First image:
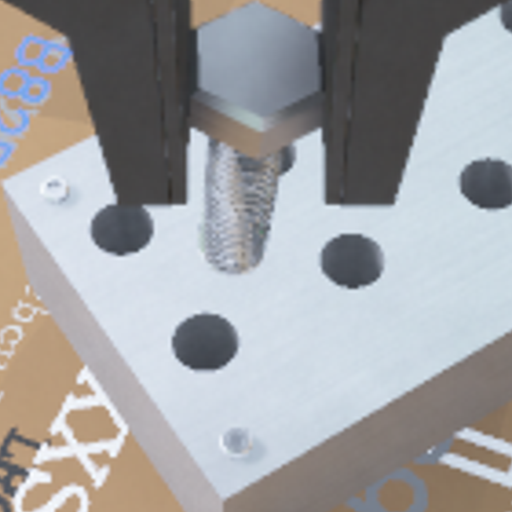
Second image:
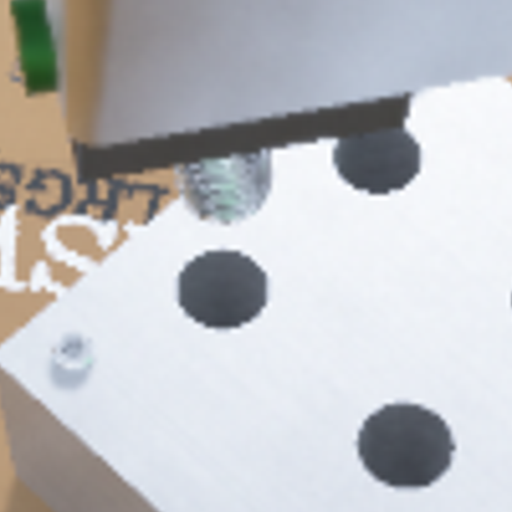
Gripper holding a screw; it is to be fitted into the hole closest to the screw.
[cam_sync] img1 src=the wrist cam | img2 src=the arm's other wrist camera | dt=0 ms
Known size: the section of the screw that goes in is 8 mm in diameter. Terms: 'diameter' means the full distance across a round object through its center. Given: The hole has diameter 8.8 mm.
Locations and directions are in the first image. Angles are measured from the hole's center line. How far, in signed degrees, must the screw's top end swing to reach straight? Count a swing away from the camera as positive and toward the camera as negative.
+6°
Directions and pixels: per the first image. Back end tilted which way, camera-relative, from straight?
Toward the camera.
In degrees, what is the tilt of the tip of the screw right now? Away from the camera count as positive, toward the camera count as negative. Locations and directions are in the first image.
+6°
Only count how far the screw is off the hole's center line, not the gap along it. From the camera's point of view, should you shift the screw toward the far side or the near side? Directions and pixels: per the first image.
The far side
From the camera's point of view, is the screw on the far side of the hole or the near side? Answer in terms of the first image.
The near side
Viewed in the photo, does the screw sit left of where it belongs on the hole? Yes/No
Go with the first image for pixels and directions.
No
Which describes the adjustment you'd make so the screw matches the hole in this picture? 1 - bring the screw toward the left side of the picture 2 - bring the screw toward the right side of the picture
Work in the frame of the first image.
1
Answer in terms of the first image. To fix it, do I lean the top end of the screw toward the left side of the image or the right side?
Left side
